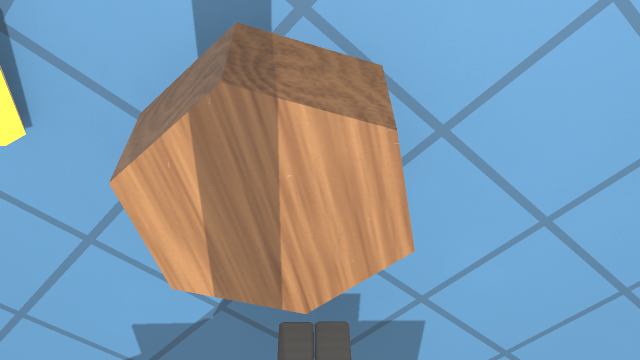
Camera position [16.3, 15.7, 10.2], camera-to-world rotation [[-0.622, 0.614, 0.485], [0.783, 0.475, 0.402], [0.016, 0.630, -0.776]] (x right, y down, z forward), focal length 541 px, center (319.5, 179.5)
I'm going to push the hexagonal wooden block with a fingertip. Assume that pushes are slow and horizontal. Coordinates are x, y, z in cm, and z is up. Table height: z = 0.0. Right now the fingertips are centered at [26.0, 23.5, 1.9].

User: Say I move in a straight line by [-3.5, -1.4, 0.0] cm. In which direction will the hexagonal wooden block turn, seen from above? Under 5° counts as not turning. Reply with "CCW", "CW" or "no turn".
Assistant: CCW
